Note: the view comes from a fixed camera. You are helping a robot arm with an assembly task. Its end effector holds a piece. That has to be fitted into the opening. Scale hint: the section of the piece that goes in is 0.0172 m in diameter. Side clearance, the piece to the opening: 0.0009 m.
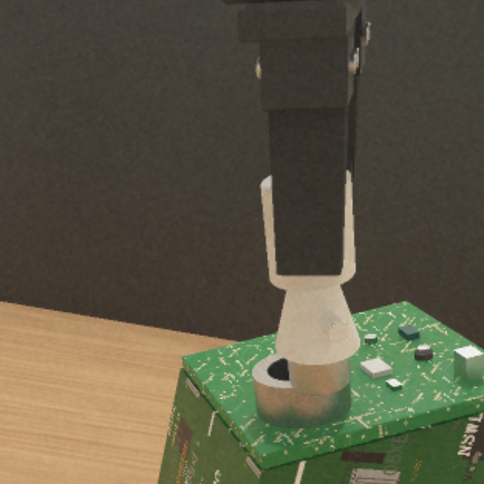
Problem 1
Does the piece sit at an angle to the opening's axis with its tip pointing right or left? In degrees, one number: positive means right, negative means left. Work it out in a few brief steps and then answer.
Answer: Tip at (320, 381)
30 mm back along its center line: (313, 283)
If it were straight, that would be at (311, 280)
The difference has a component of 1.4 px right
At about 3.75 px/mm, that's 1.4 / 3.75 = 0.4 mm
Its tail end leans asin(0.4 / 30) = 1° that way, so its tip points left
Final answer: -1
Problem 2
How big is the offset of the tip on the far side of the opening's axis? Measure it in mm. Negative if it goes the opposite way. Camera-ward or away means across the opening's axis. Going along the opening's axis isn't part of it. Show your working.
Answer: Tip at (320, 381), opening at (300, 367)
Gap along the axis ≈ 0.7 mm
Pushed straight in, it lands at (320, 383)
Its miss has a component of 18.6 px closer to the camera
Scale that way ≈ 1.4 px/mm
Offset = 18.6 / 1.4 = 13.3 mm
Final answer: -13.3
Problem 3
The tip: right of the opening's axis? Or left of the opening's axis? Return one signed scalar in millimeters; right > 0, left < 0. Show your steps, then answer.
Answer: Tip at (320, 381), opening at (300, 367)
Gap along the axis ≈ 0.7 mm
Pushed straight in, it lands at (320, 383)
Its miss has a component of 18.7 px right
Scale that way ≈ 3.47 px/mm
Offset = 18.7 / 3.47 = 5.4 mm
Final answer: 5.4
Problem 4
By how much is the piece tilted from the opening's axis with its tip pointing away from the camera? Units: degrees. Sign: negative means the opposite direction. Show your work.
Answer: Tip at (320, 381)
30 mm back along its center line: (313, 283)
If it were straight, that would be at (311, 280)
The difference has a component of 2.6 px closer to the camera
At about 1.23 px/mm, that's 2.6 / 1.23 = 2.1 mm
Its tail end leans asin(2.1 / 30) = 4° that way, so its tip points farther from the camera
Final answer: 4
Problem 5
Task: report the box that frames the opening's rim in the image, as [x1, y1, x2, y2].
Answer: [268, 354, 332, 380]
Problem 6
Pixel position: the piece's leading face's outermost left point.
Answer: (291, 384)
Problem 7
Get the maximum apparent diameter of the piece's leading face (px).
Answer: 58 px
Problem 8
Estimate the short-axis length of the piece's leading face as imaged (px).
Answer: 27 px
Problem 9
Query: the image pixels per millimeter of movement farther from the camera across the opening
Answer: 1.3
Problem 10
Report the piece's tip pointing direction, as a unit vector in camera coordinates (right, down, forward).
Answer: [0.15, 0.82, 0.55]
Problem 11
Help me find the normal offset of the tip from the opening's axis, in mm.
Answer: 14.3 mm
